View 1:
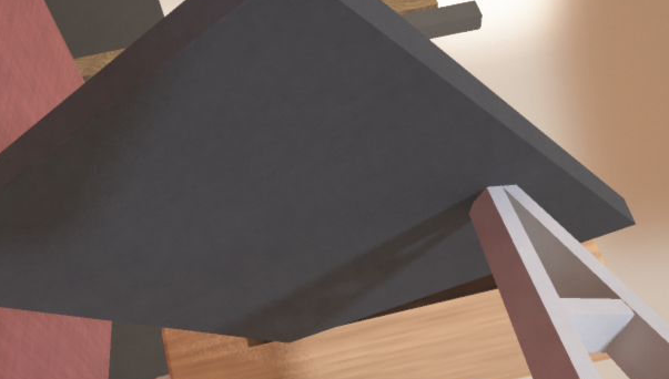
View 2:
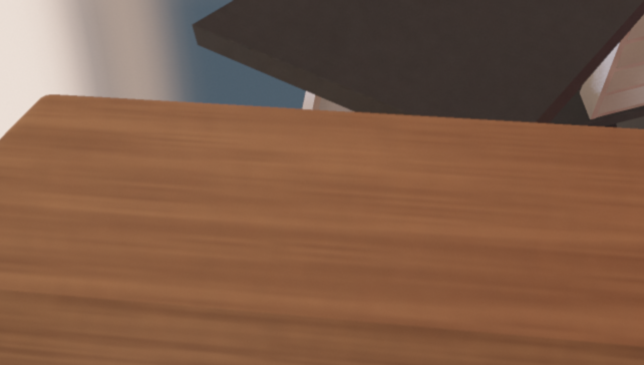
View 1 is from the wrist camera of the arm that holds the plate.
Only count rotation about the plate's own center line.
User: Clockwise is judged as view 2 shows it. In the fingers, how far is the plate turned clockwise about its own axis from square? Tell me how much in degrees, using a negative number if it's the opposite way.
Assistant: 12
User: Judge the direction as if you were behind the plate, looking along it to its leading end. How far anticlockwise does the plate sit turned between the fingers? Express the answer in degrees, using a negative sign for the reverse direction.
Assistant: 12
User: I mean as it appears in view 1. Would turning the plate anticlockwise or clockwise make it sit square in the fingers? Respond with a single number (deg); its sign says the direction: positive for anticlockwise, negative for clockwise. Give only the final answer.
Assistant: -12
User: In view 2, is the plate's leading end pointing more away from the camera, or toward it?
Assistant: toward
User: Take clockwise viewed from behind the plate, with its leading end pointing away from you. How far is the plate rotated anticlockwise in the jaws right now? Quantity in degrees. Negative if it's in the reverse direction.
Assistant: 12
